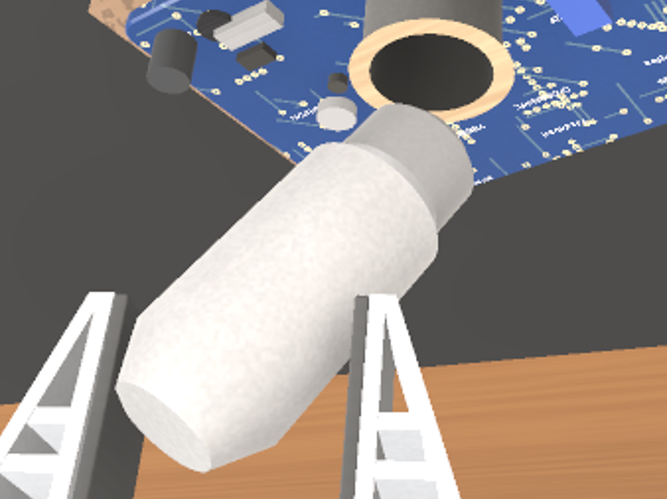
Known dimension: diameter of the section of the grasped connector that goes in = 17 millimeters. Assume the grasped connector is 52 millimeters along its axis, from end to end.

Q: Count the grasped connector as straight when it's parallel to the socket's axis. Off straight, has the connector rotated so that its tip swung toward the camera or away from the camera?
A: Away from the camera
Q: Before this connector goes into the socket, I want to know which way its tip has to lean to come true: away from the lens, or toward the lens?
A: Toward the lens
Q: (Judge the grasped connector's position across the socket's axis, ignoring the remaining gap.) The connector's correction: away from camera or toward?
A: Toward the camera.
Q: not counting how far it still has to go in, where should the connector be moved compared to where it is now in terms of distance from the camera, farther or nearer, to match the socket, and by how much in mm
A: nearer, 1.5 mm
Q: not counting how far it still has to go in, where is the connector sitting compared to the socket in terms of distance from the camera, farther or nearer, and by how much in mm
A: farther, 1.5 mm
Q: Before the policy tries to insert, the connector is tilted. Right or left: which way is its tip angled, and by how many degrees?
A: Right, 32 degrees
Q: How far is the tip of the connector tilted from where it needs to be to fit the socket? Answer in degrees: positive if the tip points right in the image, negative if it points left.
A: +32°
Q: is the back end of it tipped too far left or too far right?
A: left
